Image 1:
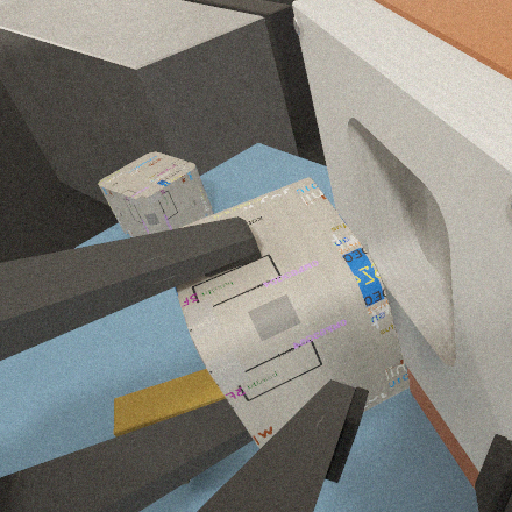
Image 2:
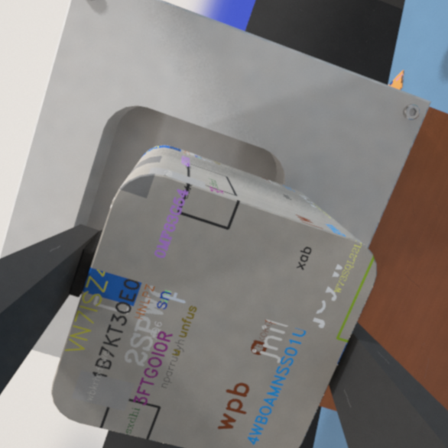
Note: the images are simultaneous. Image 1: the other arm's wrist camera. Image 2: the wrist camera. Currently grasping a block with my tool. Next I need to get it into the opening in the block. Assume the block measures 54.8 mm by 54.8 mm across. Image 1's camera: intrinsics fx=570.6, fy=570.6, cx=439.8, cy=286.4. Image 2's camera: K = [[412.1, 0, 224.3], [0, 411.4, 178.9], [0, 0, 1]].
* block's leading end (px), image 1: [359, 283]
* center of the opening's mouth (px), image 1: [400, 243]
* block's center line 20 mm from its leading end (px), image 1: [298, 311]
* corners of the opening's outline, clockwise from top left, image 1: [342, 105], [447, 206], [457, 381], [371, 266]
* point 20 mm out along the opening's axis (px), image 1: [337, 267]
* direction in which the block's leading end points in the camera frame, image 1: [0.86, -0.42, 0.28]
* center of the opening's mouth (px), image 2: [175, 216]
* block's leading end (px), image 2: [205, 250]
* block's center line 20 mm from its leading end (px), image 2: [208, 279]
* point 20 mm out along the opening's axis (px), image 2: [169, 234]
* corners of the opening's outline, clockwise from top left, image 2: [113, 95], [295, 159], [231, 324], [60, 270]
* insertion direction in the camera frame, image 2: [-0.02, -0.18, 0.98]
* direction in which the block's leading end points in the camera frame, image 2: [-0.09, -0.20, 0.98]
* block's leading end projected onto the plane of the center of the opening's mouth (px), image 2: [206, 237]
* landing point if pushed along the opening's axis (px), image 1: [398, 267]
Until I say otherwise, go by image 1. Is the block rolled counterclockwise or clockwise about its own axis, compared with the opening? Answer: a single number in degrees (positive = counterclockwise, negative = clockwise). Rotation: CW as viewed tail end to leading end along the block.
-1
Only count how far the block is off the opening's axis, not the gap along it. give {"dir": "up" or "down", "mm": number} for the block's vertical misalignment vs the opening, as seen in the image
{"dir": "down", "mm": 6.6}
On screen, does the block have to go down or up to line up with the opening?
Up
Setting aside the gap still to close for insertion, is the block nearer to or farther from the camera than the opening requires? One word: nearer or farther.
farther
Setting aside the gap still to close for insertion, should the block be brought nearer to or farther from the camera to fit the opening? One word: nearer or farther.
nearer
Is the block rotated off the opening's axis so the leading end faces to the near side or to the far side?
near side
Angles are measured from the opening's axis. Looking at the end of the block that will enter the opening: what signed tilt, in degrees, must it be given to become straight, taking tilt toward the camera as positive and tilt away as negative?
-3°
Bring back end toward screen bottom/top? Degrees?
Toward screen top, 3°
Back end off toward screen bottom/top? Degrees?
Toward screen bottom, 3°
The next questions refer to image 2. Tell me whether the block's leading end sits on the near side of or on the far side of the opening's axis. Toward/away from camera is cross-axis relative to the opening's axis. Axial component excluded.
far side
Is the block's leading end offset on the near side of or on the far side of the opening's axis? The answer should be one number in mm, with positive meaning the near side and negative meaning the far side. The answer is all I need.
-5.4
